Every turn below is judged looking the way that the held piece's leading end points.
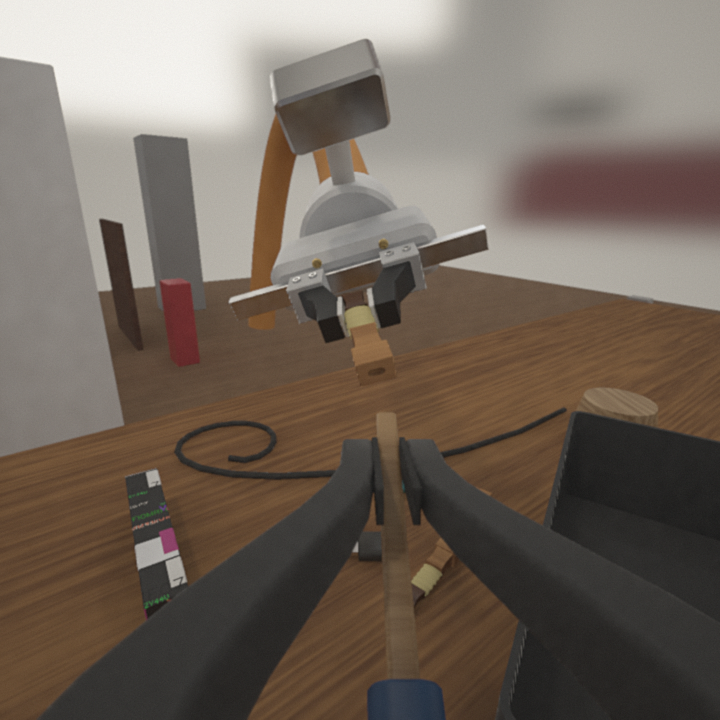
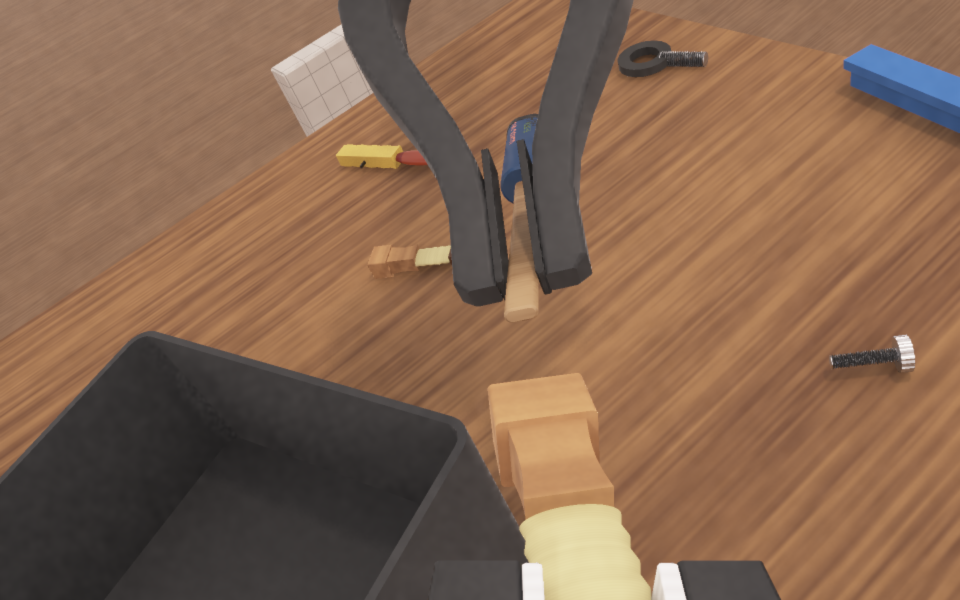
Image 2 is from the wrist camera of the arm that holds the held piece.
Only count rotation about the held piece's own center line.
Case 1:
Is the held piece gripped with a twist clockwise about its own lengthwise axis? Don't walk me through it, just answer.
No
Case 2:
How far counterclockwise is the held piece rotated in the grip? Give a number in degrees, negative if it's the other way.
5.3
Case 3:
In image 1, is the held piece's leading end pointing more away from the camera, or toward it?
Toward
